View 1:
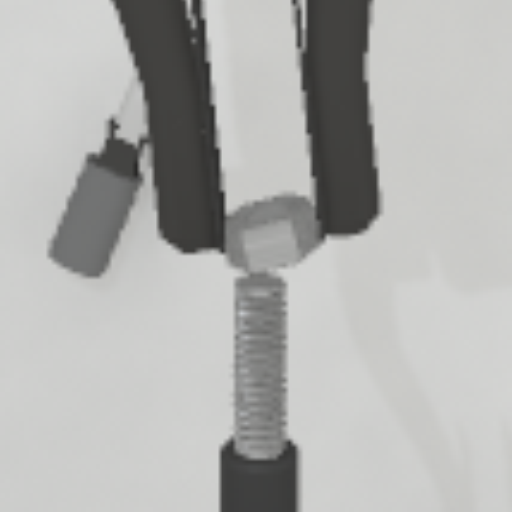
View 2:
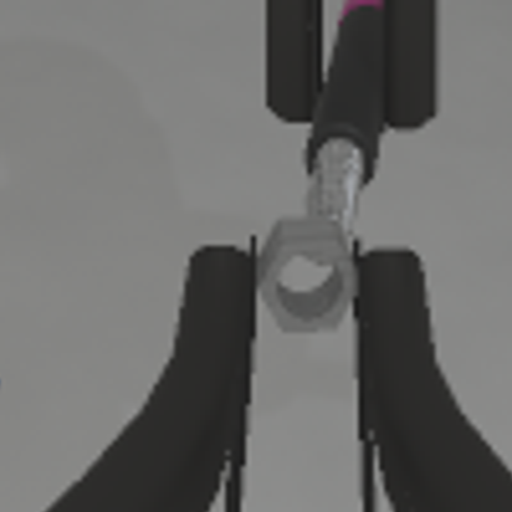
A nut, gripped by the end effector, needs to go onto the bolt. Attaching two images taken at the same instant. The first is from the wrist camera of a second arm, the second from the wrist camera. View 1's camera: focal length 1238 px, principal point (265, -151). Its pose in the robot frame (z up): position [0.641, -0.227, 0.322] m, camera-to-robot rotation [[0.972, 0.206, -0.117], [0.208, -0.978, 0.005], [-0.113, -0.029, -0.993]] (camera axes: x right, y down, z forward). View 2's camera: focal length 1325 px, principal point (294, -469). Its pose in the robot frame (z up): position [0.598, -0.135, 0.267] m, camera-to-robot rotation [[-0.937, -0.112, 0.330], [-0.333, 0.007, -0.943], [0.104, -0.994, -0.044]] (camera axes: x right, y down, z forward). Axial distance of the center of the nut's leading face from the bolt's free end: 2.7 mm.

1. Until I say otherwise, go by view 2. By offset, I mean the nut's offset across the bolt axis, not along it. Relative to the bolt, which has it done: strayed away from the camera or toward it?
away
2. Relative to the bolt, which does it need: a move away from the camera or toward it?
toward
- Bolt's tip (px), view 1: (260, 281)
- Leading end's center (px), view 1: (276, 255)
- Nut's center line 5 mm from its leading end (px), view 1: (265, 212)
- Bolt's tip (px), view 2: (323, 240)
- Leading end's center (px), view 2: (303, 259)
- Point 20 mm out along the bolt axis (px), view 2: (299, 351)
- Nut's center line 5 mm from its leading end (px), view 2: (310, 285)
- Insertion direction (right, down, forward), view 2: [0.13, 0.00, 0.99]
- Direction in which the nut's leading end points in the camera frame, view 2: [-0.13, 0.00, 0.99]
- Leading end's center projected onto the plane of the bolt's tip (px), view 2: (306, 246)
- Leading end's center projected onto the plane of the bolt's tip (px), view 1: (276, 279)
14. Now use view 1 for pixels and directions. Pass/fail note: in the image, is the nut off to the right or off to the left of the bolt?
Off to the right
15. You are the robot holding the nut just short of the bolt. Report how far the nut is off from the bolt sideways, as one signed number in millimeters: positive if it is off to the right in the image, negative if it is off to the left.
+1.9 mm
